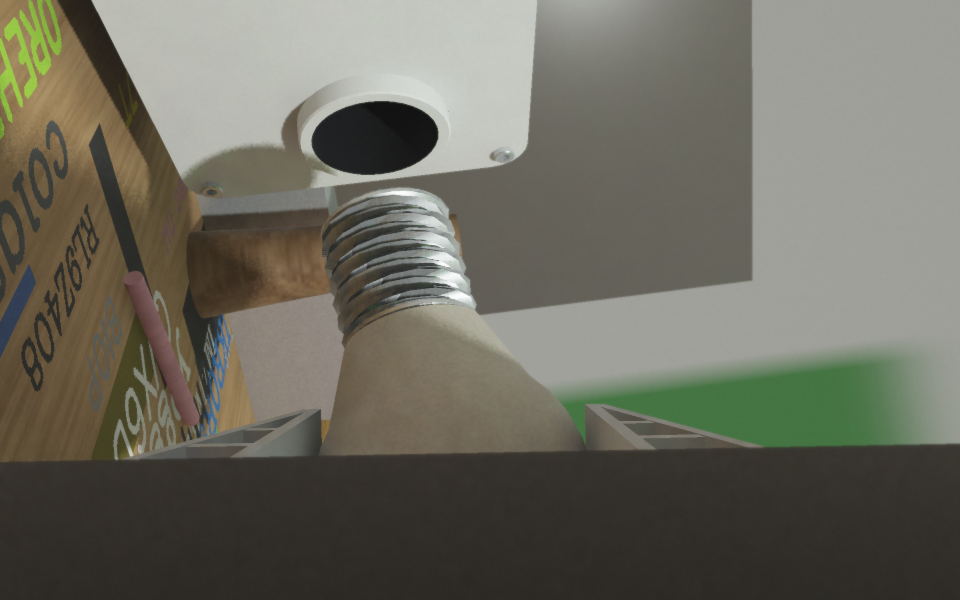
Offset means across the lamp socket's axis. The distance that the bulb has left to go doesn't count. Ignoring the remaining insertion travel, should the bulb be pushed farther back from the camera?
Yes.

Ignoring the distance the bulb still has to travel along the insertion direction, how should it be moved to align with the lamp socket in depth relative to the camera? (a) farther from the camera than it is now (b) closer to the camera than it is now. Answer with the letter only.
a

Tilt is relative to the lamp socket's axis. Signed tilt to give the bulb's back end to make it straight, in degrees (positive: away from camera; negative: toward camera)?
+3°

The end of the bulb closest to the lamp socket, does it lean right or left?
It leans left.
